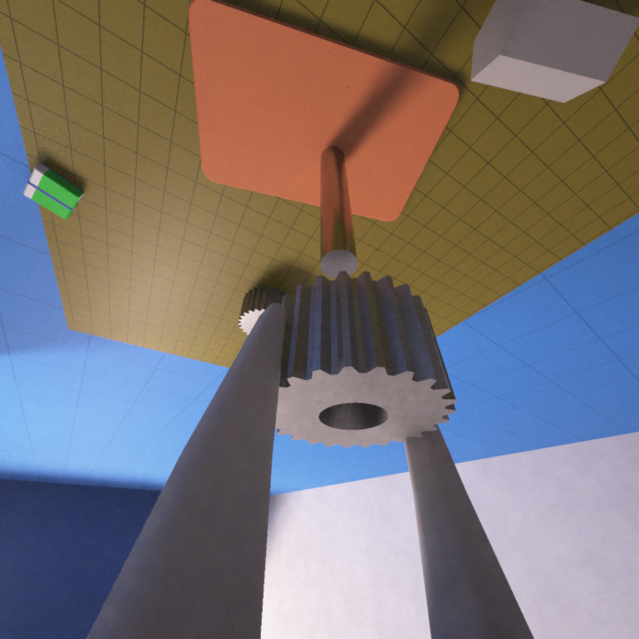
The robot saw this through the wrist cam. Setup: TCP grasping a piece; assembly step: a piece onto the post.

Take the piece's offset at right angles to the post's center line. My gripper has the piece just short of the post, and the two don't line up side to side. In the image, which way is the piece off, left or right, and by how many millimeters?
Right, 1.2 mm
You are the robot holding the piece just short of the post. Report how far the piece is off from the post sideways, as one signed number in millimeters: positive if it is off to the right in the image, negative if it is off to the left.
+1.2 mm
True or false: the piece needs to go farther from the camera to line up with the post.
False
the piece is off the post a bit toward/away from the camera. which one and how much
away, 0.7 mm
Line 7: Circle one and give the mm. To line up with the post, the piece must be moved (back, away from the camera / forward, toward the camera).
Forward, toward the camera, 0.7 mm
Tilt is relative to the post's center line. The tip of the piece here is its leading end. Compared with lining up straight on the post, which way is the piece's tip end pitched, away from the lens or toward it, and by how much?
Away from the lens, 3°
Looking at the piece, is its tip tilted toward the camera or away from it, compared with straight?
away
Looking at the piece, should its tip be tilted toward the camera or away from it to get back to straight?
toward
